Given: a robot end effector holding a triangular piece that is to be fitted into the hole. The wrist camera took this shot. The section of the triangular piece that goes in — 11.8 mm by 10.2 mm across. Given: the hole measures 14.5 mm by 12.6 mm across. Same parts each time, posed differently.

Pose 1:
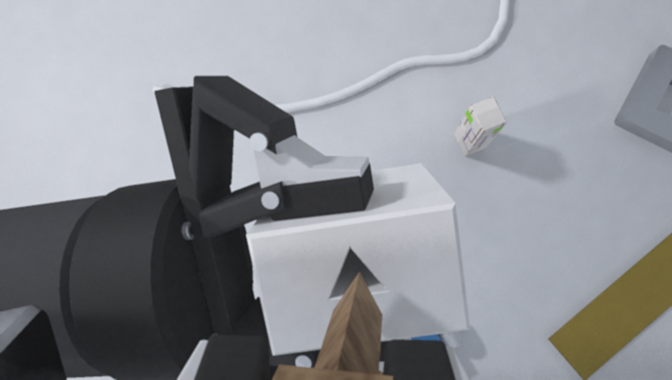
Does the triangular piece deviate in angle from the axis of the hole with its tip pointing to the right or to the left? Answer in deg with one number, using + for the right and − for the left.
+5
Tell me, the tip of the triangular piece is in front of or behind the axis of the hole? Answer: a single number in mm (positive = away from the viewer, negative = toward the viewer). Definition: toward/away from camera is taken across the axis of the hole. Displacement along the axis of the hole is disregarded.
+2.5
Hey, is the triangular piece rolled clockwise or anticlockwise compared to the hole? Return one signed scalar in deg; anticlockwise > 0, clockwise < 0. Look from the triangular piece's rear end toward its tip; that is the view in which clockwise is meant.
-12
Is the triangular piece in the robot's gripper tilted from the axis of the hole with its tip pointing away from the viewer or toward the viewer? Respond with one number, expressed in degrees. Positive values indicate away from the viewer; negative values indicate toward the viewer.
+4
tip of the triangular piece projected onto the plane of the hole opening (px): (358, 288)

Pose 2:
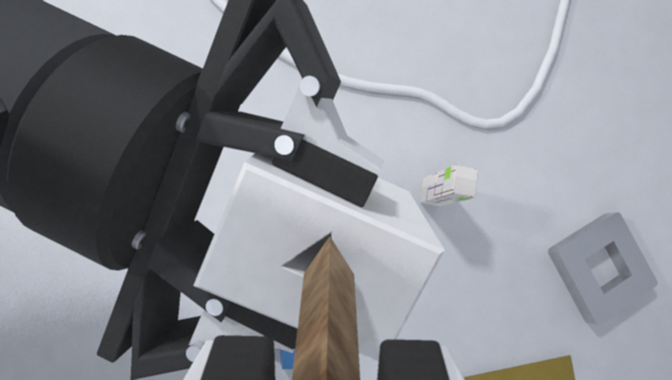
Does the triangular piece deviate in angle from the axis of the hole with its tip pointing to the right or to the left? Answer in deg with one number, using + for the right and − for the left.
-1
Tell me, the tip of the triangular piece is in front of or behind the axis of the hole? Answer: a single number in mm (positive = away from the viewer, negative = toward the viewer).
-2.0
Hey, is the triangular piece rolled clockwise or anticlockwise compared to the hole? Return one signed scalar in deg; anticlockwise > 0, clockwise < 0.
+23
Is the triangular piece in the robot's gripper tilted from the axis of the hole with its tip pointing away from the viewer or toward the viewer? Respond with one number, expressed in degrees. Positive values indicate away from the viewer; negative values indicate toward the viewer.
-11
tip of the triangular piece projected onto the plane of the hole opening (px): (329, 256)

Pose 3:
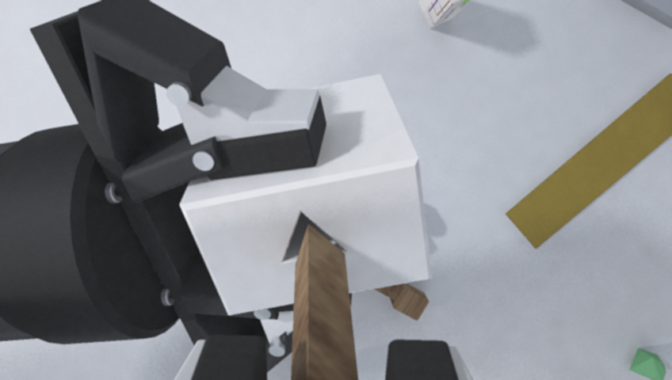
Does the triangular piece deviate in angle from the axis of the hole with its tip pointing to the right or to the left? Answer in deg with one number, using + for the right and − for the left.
0
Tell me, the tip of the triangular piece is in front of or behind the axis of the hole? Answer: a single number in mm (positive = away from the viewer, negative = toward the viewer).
+1.5
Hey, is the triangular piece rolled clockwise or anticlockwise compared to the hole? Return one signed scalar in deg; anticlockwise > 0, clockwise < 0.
+2
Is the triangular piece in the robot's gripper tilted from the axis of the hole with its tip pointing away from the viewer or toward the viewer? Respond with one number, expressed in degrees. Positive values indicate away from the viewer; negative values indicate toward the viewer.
0
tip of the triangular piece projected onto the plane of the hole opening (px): (316, 247)

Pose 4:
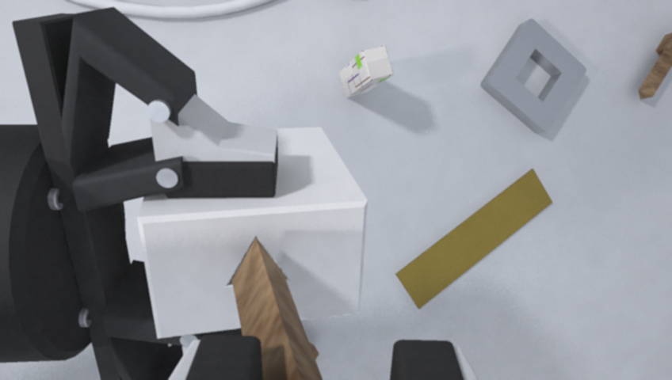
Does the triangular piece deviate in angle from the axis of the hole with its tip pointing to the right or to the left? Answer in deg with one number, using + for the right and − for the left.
-5
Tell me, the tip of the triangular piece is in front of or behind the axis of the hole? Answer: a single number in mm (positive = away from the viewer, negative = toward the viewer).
-3.7
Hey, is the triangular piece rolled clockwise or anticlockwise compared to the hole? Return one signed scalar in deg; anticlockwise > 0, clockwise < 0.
0
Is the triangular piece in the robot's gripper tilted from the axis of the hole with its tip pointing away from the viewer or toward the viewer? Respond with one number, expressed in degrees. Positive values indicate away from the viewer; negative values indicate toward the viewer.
0
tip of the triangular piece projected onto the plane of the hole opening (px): (256, 254)

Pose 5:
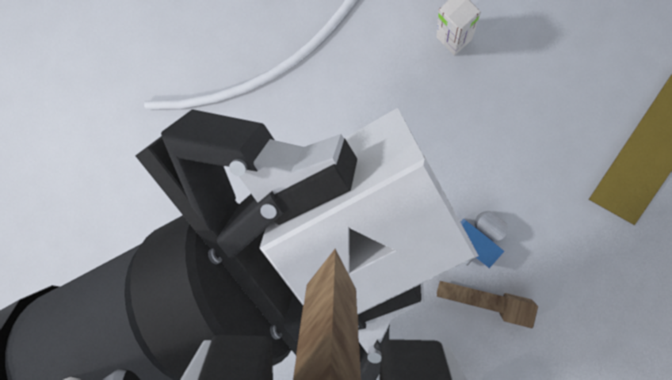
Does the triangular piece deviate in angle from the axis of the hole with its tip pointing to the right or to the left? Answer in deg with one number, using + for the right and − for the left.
0
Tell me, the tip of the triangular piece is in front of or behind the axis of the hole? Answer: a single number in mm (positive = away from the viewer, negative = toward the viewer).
-5.8
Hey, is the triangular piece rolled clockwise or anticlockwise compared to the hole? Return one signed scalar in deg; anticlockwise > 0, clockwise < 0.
-36
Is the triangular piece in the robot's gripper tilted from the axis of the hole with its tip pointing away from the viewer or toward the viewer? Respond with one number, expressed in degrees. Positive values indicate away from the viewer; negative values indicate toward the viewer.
+4
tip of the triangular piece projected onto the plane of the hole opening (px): (333, 233)

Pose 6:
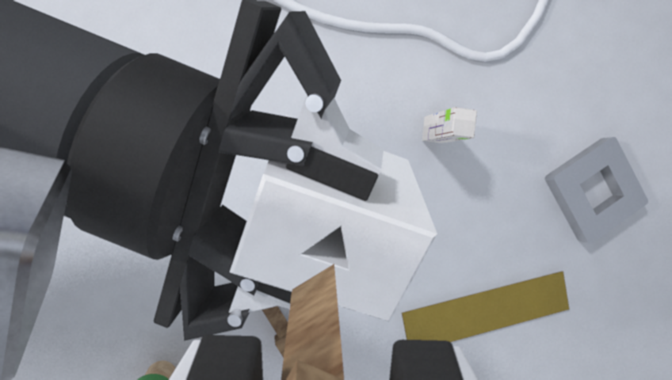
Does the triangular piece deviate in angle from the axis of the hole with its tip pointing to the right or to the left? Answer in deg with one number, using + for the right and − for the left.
-2
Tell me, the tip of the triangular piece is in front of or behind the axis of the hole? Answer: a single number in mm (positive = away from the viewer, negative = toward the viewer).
-4.1
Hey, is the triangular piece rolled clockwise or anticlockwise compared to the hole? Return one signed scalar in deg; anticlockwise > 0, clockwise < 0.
-7
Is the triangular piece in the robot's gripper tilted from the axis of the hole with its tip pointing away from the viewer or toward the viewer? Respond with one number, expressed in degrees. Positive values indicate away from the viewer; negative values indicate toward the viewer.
+11
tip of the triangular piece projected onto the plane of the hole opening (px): (323, 237)

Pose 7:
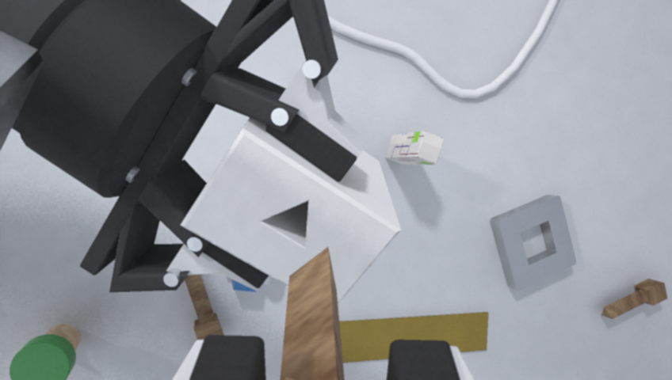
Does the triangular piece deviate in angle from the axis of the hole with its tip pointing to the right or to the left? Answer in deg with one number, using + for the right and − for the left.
-1
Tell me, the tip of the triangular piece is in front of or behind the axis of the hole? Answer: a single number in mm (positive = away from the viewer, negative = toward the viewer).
+0.5
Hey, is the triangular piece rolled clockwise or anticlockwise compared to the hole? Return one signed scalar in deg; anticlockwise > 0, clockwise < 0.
+15
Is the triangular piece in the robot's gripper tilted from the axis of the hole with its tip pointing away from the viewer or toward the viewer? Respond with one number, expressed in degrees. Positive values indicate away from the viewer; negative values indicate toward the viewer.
+2
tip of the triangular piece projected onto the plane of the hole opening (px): (319, 227)

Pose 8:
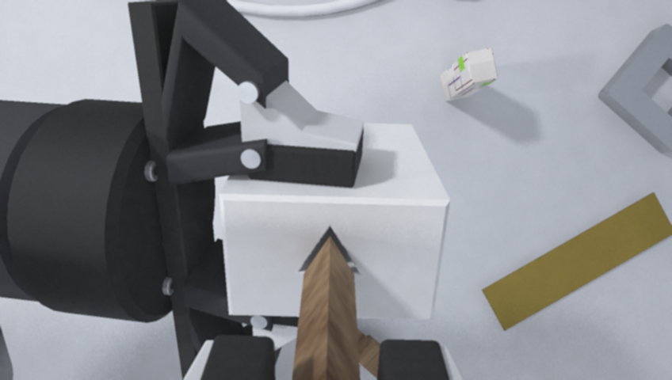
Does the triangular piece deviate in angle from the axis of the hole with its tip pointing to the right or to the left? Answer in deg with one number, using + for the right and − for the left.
0
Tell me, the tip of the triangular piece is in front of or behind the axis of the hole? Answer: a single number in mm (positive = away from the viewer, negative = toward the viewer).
0.0
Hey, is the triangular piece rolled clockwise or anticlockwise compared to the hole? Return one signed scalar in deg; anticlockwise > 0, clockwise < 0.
0
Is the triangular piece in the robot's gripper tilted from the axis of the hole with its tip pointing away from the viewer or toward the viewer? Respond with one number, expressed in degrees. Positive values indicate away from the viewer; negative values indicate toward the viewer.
0
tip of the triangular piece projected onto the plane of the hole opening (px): (329, 257)
